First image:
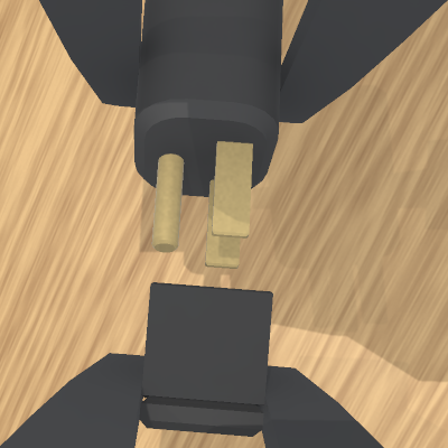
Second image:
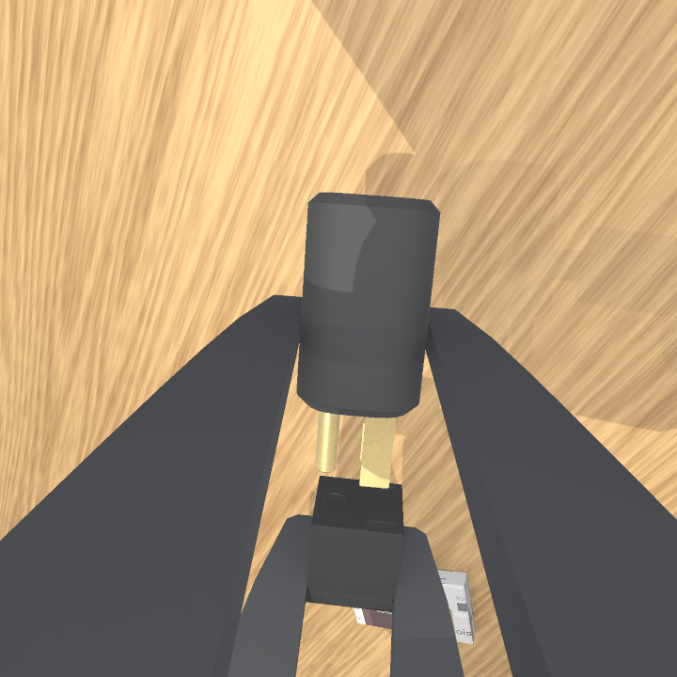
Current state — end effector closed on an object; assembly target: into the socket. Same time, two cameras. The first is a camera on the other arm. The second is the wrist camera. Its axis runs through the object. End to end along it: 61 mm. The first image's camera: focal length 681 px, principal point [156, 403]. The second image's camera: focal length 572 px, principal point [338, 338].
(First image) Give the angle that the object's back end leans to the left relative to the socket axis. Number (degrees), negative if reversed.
1
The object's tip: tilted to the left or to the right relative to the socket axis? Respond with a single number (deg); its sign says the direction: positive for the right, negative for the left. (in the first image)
1
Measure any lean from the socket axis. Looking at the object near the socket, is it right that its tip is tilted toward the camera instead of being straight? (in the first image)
Yes
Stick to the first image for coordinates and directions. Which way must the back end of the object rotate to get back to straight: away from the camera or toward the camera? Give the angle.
Toward the camera, 12°
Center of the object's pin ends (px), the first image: [197, 250]
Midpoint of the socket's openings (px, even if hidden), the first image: [208, 296]
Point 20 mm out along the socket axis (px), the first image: [217, 185]
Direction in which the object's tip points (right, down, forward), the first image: [-0.07, 0.97, -0.22]
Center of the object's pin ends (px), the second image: [350, 471]
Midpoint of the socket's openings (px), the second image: [359, 503]
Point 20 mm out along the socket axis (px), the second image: [367, 430]
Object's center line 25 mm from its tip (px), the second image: [360, 365]
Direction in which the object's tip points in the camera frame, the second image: [-0.07, 0.97, 0.22]
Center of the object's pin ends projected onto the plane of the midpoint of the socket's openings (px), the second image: [348, 500]
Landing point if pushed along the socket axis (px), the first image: [193, 295]
